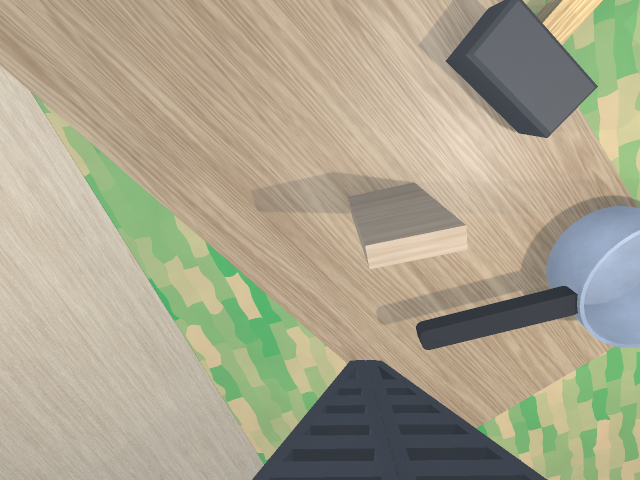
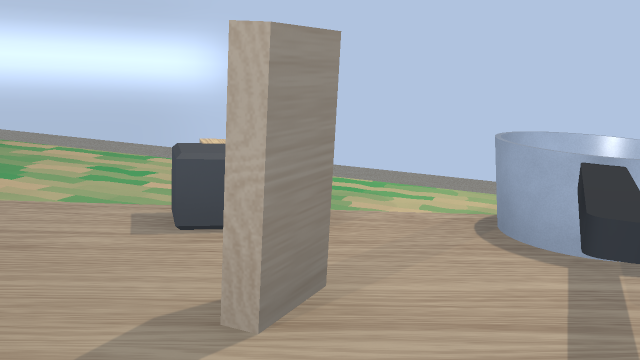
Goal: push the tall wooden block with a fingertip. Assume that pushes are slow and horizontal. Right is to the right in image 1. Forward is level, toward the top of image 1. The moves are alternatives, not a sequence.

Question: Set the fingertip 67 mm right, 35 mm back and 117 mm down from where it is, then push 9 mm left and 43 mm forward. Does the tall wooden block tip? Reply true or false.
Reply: true

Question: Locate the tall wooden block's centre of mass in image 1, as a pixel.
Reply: [396, 218]

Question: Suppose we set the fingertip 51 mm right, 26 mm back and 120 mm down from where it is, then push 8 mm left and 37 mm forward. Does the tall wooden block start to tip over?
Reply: Yes.
